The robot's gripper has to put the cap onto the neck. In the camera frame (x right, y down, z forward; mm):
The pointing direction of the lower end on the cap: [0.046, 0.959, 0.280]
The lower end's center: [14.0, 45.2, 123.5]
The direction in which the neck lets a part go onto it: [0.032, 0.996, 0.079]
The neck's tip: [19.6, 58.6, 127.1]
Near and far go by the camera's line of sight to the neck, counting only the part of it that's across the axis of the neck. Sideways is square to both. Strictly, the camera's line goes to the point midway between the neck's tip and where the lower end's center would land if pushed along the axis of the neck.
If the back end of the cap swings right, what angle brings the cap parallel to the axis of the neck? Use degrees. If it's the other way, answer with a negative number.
-1
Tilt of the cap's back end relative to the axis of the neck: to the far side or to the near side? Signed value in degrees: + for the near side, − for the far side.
12
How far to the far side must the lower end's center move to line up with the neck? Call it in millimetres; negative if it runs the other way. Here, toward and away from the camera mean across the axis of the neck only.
3
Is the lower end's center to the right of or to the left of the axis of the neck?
Left
